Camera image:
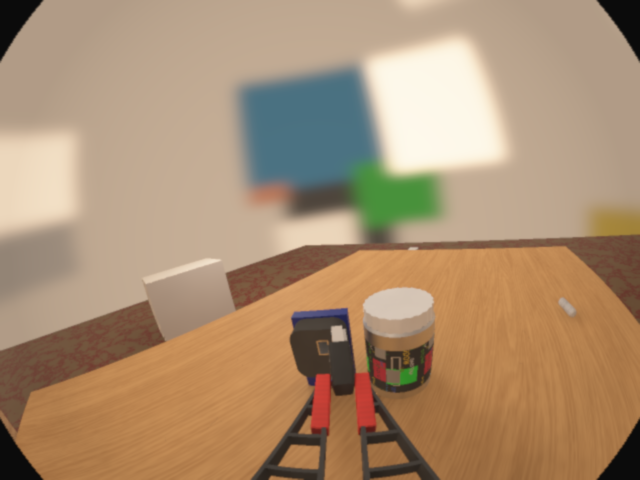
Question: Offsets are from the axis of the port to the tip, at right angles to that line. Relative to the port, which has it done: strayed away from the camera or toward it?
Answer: toward

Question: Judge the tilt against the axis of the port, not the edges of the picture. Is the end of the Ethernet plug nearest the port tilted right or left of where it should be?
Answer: left

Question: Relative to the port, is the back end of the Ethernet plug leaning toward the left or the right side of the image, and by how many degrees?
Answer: Toward the right side, 12 degrees

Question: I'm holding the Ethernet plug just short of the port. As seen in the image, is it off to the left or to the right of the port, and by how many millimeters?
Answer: To the right, 6.6 mm

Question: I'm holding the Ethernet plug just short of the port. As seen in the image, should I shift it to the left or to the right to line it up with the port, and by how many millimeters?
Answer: To the left, 6.6 mm

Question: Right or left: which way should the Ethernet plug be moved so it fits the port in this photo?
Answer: left

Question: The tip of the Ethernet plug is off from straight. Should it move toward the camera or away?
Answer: away

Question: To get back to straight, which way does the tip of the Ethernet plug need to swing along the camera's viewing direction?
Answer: Away from the camera

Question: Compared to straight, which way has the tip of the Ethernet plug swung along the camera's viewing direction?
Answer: Toward the camera
